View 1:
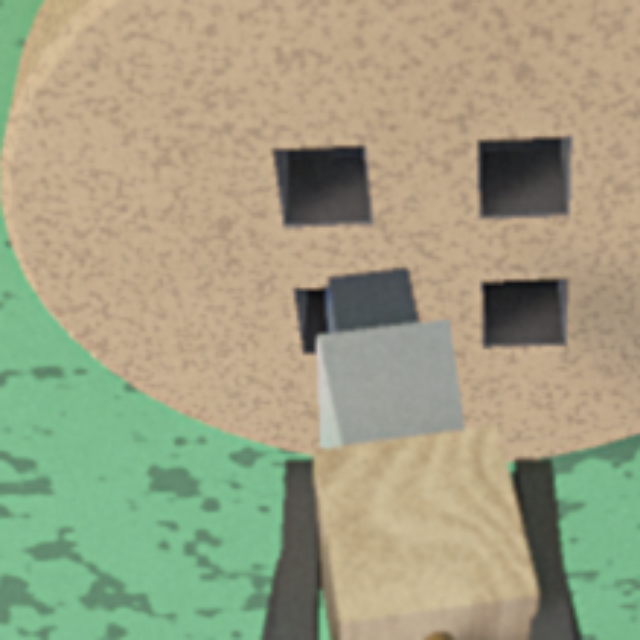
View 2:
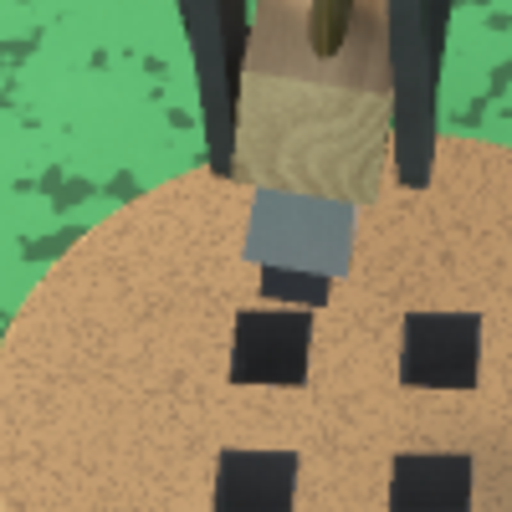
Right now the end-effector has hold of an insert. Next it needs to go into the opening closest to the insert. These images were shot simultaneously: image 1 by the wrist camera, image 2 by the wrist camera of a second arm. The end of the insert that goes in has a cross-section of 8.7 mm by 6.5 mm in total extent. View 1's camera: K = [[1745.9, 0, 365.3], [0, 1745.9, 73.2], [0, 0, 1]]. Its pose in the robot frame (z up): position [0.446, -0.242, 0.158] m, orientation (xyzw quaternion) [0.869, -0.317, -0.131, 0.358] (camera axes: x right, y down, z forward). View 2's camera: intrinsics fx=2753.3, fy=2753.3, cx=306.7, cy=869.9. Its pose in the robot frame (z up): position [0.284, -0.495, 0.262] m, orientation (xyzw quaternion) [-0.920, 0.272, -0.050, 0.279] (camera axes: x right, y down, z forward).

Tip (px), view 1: (367, 303)
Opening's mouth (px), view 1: (324, 187)
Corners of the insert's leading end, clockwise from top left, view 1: (328, 276), (406, 266), (404, 330), (329, 339)
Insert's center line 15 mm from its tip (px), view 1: (398, 465)
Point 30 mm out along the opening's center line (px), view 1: (317, 500)
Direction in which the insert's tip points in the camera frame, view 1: [-0.15, -0.70, 0.69]
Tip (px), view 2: (298, 271)
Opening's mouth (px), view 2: (271, 347)
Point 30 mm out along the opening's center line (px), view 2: (247, 114)
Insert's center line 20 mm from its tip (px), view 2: (318, 114)
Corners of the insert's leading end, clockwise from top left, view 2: (273, 234), (336, 244), (324, 308), (260, 297)
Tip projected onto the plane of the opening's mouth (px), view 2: (306, 355)
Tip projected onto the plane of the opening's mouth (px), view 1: (367, 194)
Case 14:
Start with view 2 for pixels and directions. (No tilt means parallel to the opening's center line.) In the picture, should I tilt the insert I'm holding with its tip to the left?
No
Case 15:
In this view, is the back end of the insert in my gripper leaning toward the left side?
No
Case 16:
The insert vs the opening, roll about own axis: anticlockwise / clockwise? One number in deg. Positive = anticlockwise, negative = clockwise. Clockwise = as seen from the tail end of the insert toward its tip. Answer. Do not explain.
-3.7
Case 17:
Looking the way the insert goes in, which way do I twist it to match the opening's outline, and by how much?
Counterclockwise, 3.7°
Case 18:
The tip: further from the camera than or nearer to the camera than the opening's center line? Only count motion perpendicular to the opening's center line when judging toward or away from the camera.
Nearer
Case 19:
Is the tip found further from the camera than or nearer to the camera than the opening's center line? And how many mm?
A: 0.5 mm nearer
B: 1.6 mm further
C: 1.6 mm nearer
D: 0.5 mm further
C
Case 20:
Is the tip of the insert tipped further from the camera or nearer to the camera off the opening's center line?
Further
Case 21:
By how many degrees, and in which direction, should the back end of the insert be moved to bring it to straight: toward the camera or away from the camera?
2.4°, away from the camera
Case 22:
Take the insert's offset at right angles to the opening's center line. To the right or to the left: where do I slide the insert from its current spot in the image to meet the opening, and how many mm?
To the left, 3.4 mm
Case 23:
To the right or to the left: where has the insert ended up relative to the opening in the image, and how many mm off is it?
To the right, 3.4 mm
